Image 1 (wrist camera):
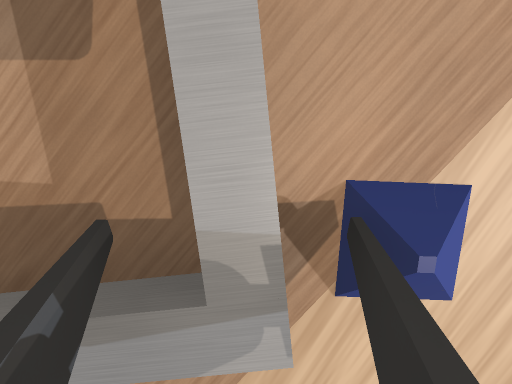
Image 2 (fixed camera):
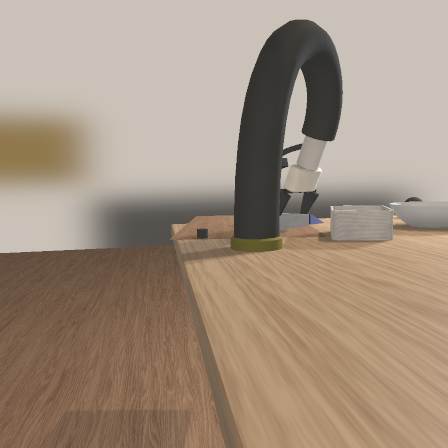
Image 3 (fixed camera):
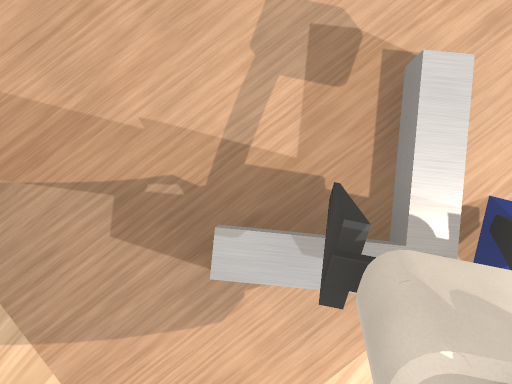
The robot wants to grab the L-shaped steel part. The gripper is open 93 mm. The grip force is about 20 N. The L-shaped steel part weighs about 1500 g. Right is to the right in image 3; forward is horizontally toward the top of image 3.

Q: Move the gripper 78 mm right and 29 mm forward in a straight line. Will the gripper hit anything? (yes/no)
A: yes
